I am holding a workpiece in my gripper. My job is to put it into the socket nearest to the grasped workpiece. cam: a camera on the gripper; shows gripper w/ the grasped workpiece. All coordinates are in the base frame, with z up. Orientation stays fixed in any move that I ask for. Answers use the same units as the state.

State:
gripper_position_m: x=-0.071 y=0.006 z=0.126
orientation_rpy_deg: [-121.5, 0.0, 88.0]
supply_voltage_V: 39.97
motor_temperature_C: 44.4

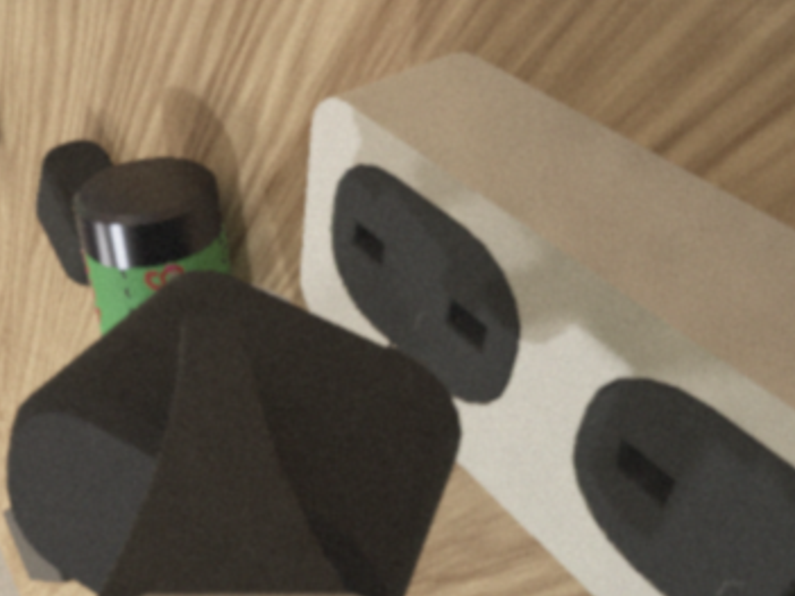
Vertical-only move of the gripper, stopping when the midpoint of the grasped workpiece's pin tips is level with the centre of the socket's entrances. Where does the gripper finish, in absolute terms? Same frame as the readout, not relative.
x=-0.071 y=0.006 z=0.110
